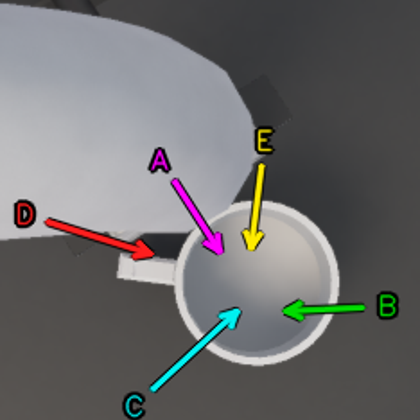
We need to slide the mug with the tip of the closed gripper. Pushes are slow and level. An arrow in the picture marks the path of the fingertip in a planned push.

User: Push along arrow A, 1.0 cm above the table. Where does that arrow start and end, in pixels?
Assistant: From [174, 181] to [219, 251]

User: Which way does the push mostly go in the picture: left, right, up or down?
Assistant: down

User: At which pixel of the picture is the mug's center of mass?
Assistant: [242, 281]

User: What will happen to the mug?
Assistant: It slides along with almost no turn.
